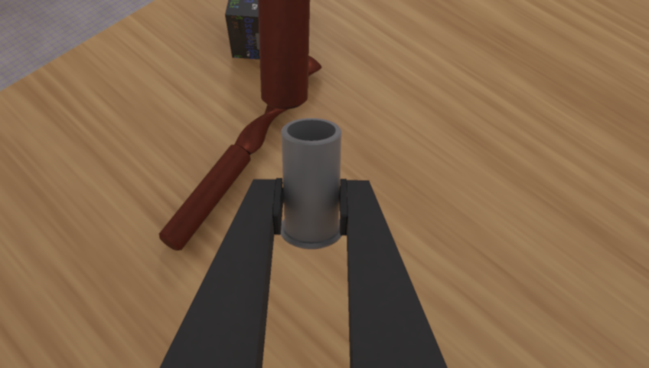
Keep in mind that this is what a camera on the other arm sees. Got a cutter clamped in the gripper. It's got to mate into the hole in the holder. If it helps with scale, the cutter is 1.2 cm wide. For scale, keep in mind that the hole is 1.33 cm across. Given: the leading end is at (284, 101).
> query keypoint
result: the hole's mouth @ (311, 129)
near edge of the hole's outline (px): (312, 140)
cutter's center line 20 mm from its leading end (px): (284, 23)
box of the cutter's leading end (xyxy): [265, 93, 303, 109]
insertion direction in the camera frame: [-0.01, 0.85, 0.52]
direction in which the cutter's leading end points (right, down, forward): [-0.04, 0.83, 0.56]
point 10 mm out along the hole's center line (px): (311, 95)
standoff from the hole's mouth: 10 mm
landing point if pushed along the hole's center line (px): (285, 135)

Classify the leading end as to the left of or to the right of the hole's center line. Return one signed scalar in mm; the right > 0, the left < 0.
-7

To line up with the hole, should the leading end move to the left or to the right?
right

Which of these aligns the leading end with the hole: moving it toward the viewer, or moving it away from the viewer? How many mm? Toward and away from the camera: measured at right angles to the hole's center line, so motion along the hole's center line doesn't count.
away, 3 mm

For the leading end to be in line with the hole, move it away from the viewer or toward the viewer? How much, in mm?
away, 3 mm

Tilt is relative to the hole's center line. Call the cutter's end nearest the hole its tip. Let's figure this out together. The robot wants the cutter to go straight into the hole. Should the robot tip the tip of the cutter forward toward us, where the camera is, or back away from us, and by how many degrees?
Forward toward us, 3 degrees.

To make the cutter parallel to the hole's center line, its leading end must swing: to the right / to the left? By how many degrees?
right, 1°

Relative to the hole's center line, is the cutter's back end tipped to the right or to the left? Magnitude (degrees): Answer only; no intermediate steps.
right, 1°
